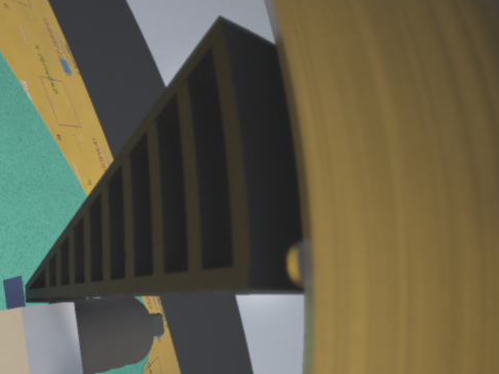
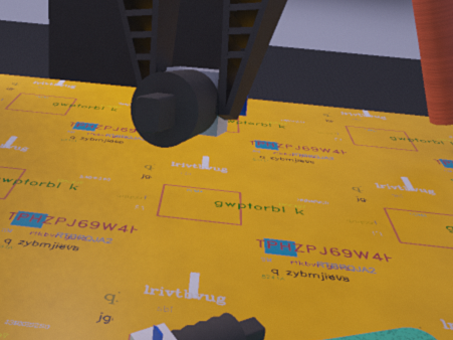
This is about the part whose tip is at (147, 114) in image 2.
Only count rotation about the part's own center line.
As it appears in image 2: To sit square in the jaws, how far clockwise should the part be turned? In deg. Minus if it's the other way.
-5.9

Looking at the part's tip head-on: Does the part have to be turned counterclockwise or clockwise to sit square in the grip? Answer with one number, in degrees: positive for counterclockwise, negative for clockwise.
5.9

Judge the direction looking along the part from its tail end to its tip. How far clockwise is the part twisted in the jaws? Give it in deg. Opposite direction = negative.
-5.9

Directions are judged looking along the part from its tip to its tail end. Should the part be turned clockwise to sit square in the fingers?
no

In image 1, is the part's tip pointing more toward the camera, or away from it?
away
